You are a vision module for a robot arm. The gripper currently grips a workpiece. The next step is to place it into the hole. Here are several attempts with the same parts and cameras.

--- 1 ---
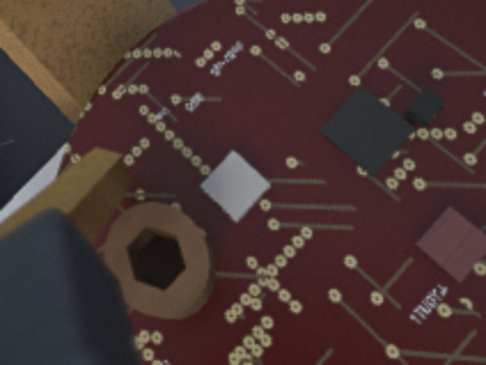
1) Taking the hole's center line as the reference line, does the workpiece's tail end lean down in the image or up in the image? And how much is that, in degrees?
18 deg down
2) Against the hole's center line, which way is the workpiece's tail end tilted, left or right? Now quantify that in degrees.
2 deg right
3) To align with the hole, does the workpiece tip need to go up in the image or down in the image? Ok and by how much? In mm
10.3 mm down
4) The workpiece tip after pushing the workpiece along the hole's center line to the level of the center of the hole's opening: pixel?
[109, 179]

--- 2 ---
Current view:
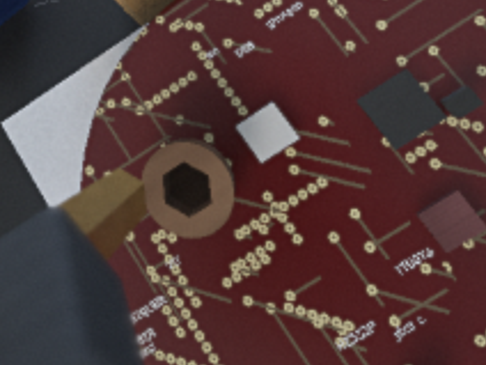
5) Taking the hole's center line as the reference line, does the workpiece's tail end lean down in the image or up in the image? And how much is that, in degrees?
0 deg
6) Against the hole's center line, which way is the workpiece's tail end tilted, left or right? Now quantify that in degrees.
0 deg
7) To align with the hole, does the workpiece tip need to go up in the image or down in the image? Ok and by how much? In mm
0.6 mm down
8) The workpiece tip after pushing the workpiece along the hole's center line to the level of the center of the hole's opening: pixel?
[137, 183]

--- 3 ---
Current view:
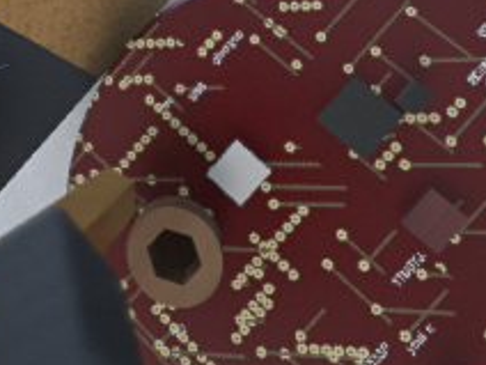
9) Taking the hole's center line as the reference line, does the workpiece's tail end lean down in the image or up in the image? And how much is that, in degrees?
2 deg up
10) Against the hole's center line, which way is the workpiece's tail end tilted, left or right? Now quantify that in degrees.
1 deg left
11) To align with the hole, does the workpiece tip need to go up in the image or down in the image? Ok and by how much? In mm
10.2 mm down
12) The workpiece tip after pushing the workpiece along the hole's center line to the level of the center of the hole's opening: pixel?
[122, 181]

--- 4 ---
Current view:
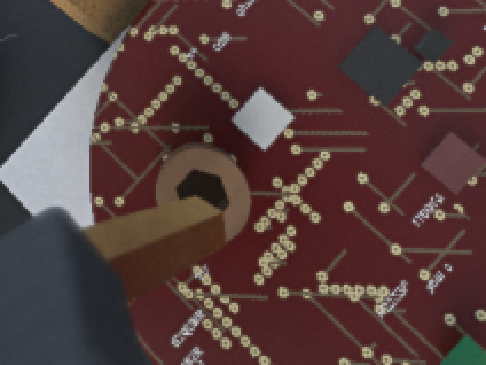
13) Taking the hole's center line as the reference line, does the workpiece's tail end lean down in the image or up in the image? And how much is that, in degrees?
4 deg up
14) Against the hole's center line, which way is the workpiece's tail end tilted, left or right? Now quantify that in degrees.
13 deg left
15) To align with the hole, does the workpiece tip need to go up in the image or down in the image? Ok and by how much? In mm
1.6 mm up
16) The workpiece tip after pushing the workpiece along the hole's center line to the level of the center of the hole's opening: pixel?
[197, 207]

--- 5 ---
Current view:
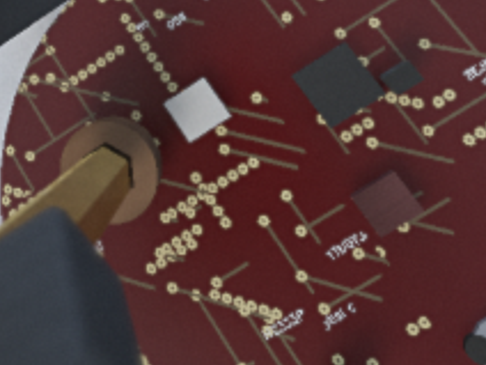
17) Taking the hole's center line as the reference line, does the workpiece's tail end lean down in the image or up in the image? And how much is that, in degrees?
0 deg
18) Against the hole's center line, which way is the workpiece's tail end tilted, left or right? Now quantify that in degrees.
0 deg
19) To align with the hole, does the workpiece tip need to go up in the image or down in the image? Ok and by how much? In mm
0.0 mm
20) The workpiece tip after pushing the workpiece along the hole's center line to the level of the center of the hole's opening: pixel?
[107, 172]
